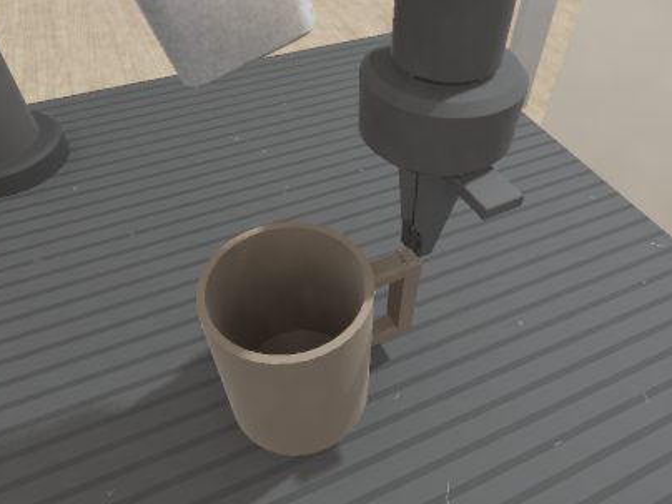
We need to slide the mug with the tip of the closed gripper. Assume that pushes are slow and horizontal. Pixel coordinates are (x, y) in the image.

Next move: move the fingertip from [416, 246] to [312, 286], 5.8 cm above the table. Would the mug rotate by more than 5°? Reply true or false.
true
